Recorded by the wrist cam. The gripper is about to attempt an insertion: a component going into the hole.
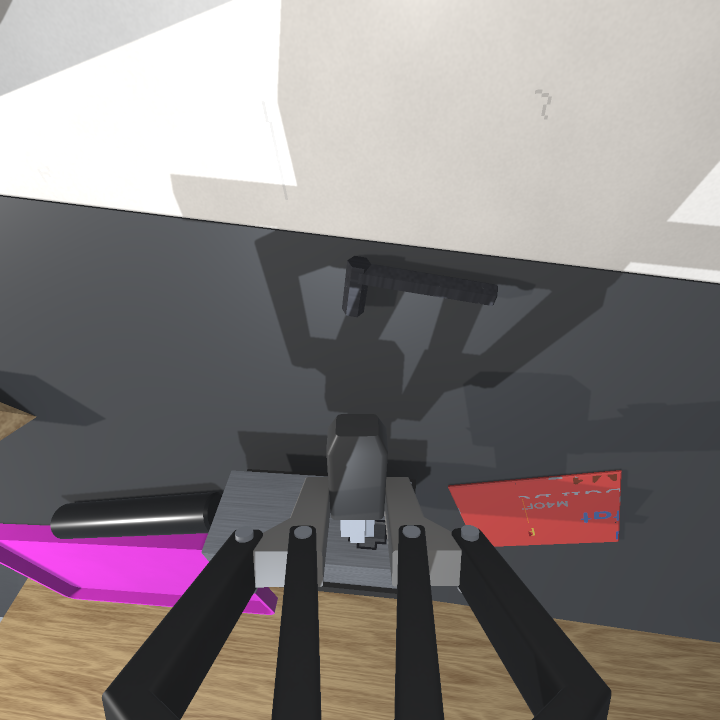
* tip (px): (357, 528)
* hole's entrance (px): (368, 530)
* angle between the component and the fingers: 67°
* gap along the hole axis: 1.9 mm
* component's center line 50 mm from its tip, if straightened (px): (343, 450)
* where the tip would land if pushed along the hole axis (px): (357, 531)

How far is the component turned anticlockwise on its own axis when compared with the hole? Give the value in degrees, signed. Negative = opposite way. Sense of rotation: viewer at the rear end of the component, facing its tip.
7

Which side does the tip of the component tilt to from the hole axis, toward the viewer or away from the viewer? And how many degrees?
toward, 7°

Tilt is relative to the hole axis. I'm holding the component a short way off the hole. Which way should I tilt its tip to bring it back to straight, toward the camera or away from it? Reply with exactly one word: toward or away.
away
